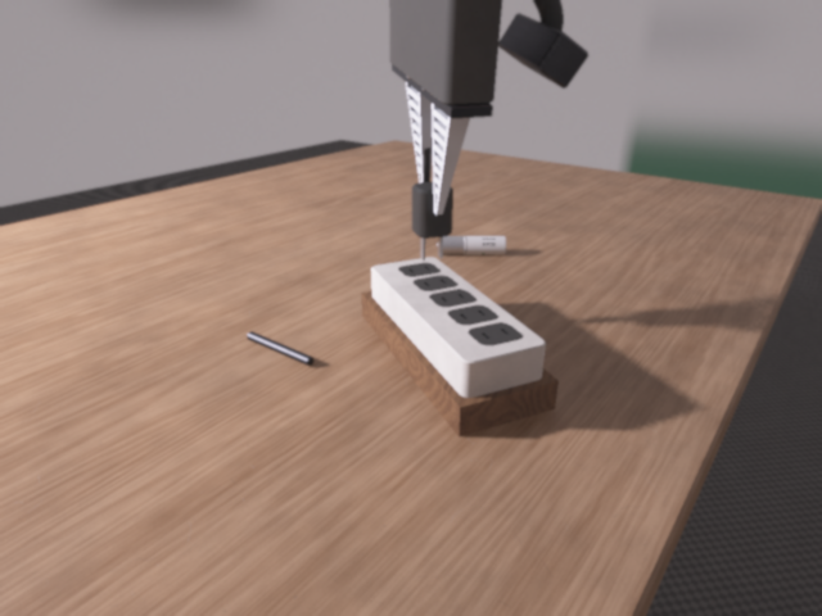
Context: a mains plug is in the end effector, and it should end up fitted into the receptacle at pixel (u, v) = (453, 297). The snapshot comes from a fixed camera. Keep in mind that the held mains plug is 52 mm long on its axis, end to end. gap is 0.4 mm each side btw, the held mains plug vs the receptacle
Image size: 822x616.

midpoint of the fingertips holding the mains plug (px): (431, 204)

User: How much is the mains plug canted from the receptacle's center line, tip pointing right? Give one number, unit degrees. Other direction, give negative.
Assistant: 0.0
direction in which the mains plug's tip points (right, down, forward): [0.00, 0.89, 0.45]

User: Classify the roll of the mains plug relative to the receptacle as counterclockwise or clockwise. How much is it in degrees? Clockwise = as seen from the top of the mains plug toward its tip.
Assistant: Hard to tell from this view: probably between 27.0° clockwise and 4.0° counterclockwise. A closer look or another angle would help.
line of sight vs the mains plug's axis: 69.0°

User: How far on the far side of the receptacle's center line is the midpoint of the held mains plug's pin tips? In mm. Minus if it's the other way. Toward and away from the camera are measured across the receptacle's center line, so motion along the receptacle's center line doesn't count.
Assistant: 42

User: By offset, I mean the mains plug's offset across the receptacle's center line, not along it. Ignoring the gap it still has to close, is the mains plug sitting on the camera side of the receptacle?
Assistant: No
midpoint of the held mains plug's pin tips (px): (431, 258)
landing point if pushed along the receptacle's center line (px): (431, 272)
